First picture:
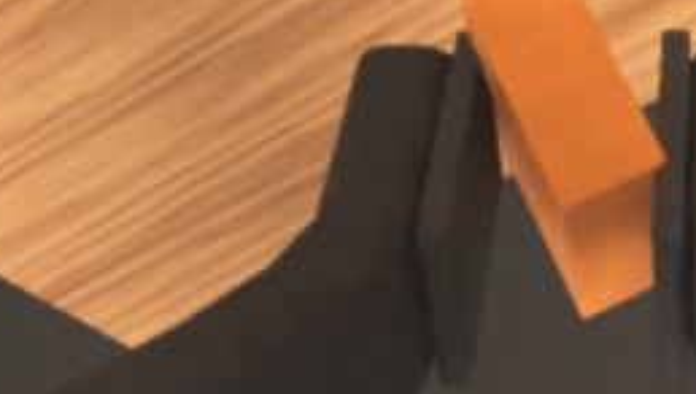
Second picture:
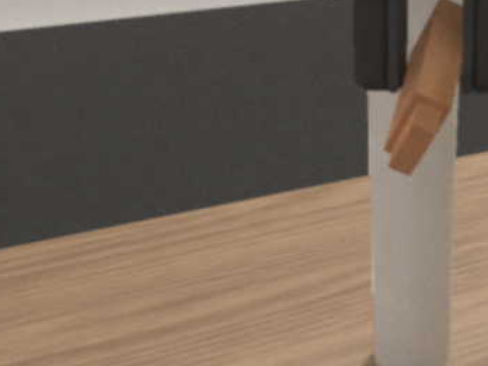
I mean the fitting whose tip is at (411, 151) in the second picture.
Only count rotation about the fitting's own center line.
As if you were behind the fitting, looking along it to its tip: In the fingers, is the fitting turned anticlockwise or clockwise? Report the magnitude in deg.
anticlockwise, 26°

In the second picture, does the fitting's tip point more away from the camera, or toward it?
toward
